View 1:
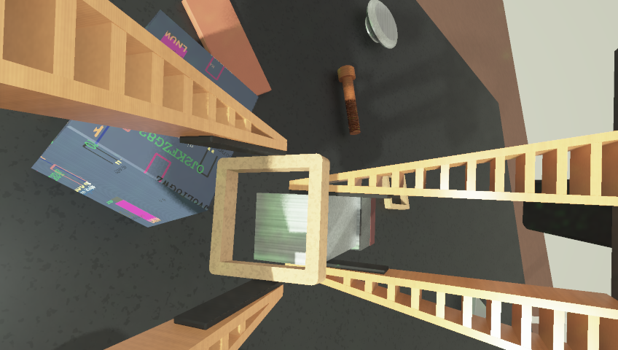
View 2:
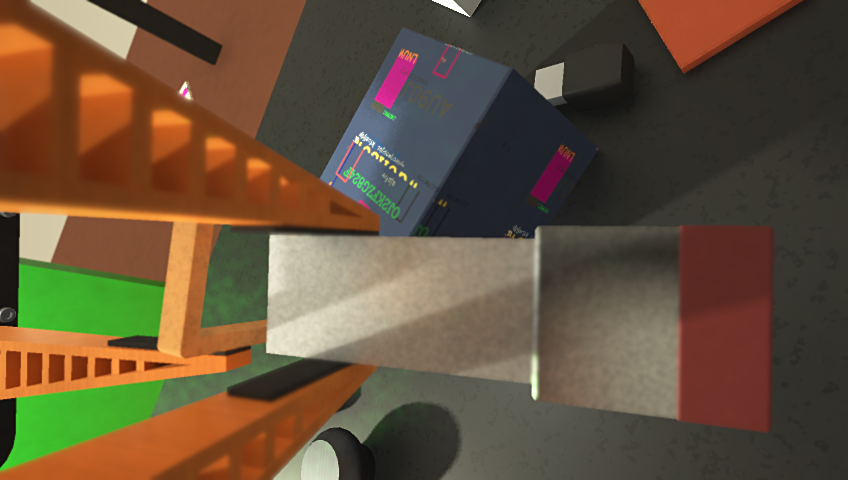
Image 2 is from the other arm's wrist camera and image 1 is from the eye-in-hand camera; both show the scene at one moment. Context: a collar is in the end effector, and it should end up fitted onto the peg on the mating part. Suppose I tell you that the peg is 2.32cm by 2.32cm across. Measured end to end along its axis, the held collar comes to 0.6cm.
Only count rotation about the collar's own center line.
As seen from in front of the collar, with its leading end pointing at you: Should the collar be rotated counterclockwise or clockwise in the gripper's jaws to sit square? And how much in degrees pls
2° counterclockwise
